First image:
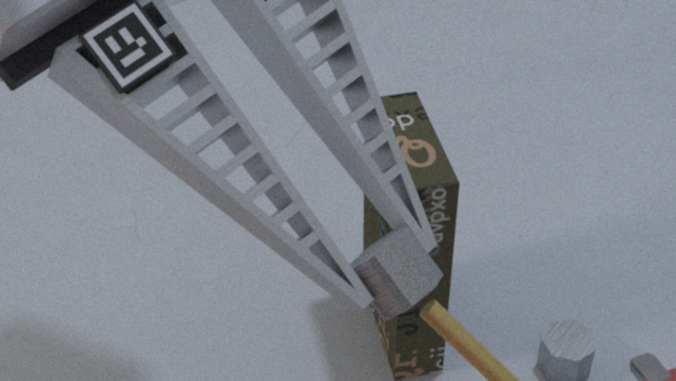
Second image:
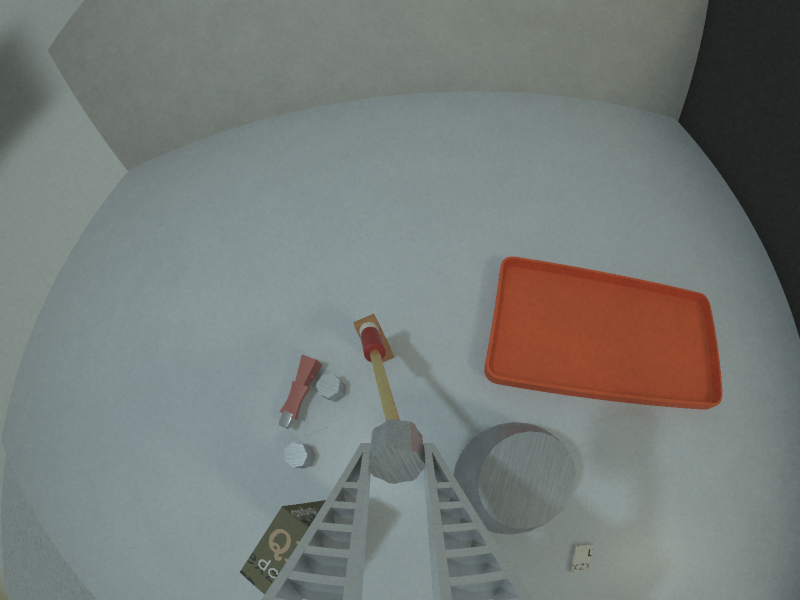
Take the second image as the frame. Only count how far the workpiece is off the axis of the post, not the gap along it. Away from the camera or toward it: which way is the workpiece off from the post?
away

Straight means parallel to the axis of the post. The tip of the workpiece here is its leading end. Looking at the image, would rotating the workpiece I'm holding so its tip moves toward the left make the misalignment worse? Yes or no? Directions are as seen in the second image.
No
